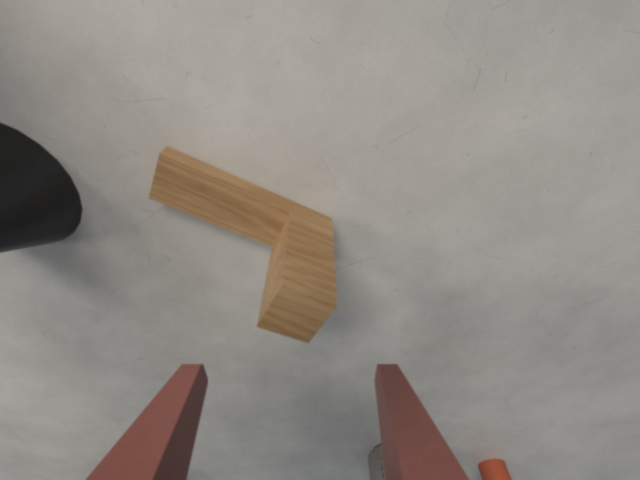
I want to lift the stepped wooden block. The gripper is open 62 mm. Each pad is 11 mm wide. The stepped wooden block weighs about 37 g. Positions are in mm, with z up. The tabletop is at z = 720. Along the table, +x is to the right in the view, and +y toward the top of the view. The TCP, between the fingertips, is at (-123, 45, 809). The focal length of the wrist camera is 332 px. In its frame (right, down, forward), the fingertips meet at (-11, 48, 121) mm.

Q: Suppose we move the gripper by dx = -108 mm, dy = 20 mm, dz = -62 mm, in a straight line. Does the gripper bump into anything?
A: Yes.
